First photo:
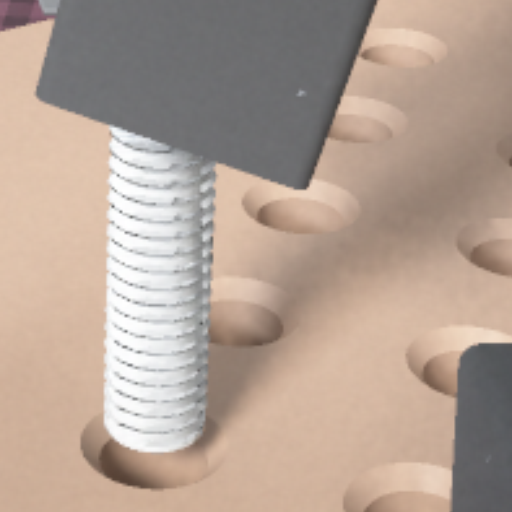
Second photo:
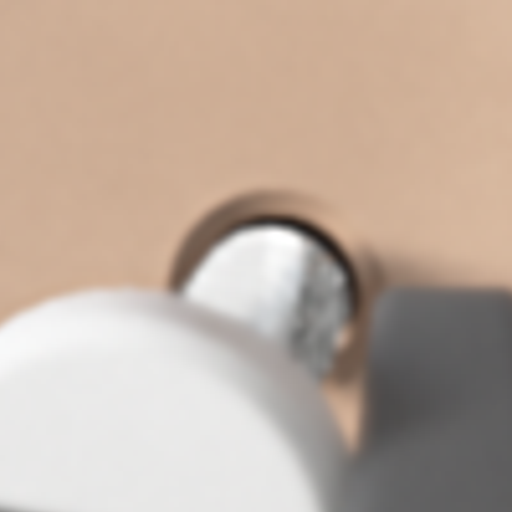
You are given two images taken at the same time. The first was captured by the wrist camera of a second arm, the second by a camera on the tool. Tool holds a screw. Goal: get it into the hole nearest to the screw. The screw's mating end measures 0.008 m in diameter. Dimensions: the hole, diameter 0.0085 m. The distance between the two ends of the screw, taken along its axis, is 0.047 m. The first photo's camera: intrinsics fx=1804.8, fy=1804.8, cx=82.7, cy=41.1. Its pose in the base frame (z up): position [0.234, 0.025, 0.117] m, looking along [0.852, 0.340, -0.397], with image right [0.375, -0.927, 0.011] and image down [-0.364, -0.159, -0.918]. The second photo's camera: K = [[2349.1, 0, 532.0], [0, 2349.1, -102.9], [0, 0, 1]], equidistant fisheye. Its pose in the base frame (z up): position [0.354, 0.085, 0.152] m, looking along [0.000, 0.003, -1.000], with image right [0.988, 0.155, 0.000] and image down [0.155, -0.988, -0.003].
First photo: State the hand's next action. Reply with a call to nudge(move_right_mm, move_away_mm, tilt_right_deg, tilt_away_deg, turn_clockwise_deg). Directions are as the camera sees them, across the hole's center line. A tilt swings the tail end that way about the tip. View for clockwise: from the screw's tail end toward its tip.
nudge(0.0, 0.0, 0, 0, 0)
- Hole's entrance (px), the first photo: (153, 443)
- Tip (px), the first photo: (154, 425)
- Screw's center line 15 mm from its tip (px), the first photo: (159, 256)
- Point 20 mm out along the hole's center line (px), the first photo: (161, 218)
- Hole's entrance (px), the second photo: (276, 298)
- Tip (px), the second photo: (272, 304)
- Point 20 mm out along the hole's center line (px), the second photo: (227, 375)
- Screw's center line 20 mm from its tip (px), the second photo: (220, 383)
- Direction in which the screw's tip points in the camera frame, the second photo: [0.00, 0.00, 1.00]
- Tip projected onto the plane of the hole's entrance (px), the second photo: (275, 299)
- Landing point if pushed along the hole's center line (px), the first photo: (154, 443)
